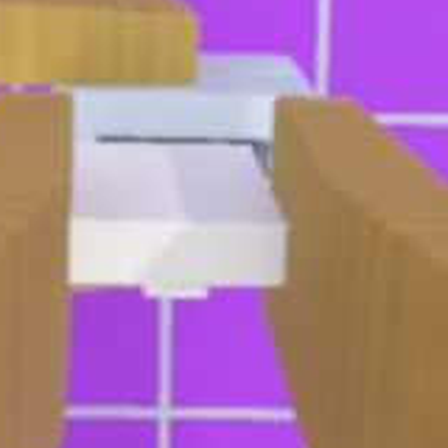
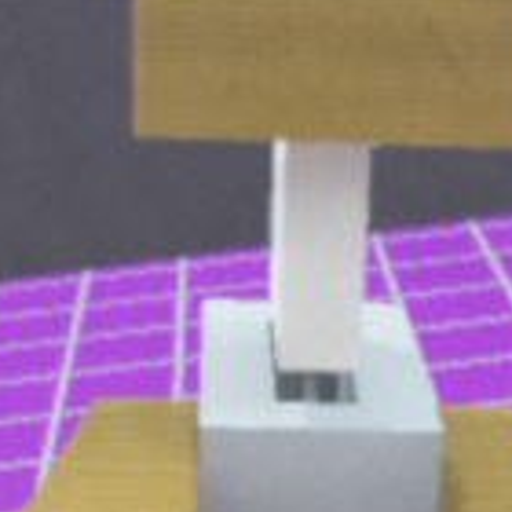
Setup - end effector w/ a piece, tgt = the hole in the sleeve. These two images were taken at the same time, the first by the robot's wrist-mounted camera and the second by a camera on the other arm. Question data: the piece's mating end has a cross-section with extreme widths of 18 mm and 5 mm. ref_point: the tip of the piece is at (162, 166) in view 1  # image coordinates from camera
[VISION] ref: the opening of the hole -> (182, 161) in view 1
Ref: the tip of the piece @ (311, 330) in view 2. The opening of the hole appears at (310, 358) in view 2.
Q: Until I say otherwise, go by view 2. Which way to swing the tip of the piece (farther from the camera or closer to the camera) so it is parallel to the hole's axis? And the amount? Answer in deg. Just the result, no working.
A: 0.1° farther
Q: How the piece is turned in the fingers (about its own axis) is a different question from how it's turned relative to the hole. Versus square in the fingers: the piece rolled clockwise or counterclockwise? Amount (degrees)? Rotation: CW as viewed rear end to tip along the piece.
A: 0.0°
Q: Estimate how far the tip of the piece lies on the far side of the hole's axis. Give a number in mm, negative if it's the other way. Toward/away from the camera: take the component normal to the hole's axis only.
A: -2.3
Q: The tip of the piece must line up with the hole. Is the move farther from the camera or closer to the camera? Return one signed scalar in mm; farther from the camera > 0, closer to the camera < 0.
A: 2.3
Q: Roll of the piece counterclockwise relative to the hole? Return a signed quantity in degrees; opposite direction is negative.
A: 0.0
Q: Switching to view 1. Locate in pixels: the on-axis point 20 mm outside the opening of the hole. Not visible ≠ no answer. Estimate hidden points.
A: (195, 218)
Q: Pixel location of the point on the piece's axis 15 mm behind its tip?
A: (169, 207)
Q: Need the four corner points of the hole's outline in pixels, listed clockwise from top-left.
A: (96, 135), (270, 138), (267, 187), (96, 184)
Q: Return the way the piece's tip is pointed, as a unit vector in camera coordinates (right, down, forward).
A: [-0.01, -0.26, 0.97]
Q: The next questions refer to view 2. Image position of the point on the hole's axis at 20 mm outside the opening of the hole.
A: (324, 58)
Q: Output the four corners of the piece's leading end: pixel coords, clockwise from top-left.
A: (270, 293), (341, 294), (359, 374), (277, 372)
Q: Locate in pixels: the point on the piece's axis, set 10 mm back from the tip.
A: (317, 180)
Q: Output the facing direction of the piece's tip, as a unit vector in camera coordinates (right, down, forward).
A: [-0.02, 0.93, 0.37]
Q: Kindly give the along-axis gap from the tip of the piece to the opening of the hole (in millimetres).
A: 2.7
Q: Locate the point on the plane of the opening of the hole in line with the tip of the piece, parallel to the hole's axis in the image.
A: (309, 369)
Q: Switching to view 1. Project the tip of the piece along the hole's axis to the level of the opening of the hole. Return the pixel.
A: (161, 159)
